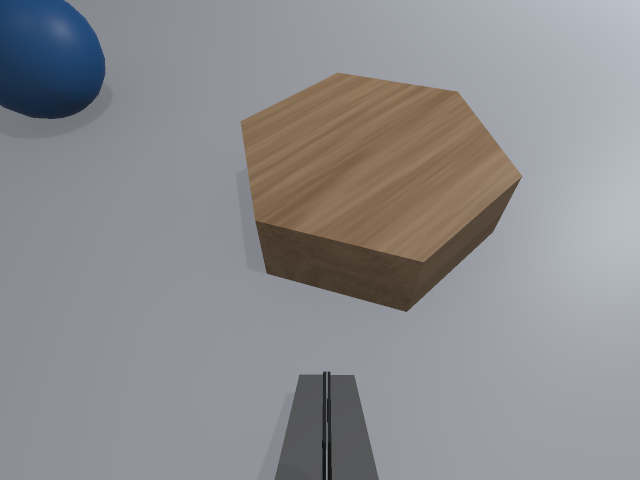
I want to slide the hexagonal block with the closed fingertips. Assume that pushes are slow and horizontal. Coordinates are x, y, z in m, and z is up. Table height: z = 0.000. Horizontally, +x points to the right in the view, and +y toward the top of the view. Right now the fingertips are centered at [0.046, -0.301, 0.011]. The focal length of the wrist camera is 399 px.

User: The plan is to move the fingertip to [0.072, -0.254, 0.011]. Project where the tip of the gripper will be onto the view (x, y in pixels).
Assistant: [415, 226]

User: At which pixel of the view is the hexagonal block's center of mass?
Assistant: [367, 177]

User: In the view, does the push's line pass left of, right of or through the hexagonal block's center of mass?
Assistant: Right of it

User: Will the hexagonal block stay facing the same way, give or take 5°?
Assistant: No

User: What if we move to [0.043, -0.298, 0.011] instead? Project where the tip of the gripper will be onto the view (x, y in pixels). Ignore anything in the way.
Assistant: [313, 380]
